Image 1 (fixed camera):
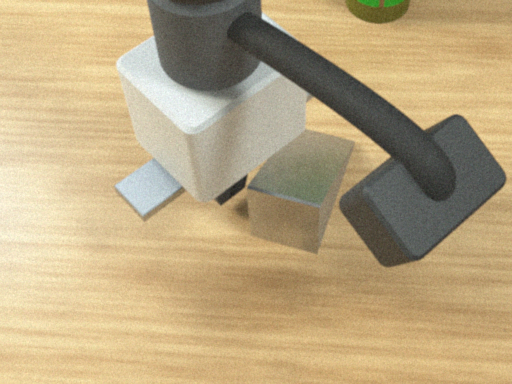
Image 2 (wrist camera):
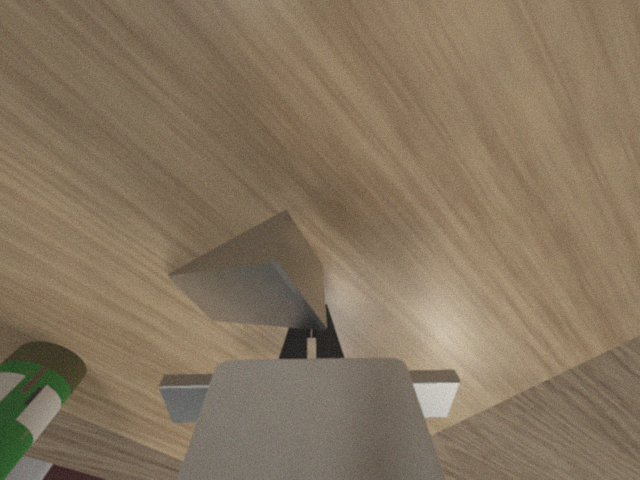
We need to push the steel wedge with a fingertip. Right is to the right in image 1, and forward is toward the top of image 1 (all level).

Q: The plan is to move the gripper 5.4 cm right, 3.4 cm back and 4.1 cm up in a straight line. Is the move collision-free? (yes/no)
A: no
